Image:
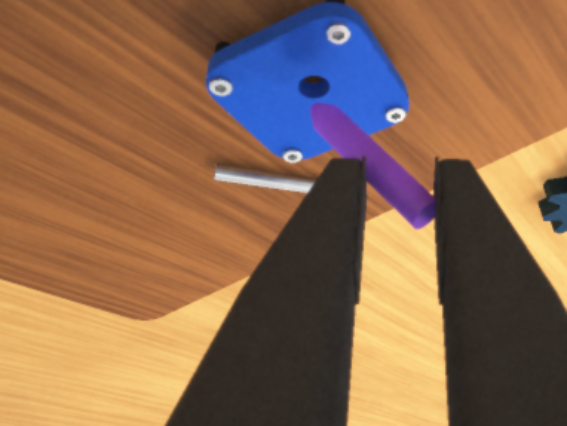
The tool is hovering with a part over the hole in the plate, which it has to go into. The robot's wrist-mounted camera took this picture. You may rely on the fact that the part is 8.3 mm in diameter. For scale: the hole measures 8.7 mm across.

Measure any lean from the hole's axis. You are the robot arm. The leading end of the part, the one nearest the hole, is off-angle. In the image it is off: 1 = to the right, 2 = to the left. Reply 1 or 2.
2

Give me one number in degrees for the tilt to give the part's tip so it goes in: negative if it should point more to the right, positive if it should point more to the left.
-33.0°

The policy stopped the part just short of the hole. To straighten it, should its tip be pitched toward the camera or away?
Its tip should be pitched toward the camera.

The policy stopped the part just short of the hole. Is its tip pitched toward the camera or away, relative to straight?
Its tip is pitched away from the camera.

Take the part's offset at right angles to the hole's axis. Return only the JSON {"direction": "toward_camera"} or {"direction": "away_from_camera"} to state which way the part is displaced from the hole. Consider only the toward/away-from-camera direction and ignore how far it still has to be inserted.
{"direction": "toward_camera"}

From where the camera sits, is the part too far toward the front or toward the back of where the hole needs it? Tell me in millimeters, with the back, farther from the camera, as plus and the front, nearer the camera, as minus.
-3.1 mm
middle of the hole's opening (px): [314, 87]
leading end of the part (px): [315, 107]
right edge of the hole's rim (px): [329, 86]
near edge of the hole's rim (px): [313, 75]
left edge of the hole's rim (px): [298, 87]
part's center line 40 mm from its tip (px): [417, 205]
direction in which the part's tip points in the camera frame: [-0.64, -0.60, 0.47]
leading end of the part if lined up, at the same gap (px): [315, 115]
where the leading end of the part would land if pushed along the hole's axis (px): [314, 79]
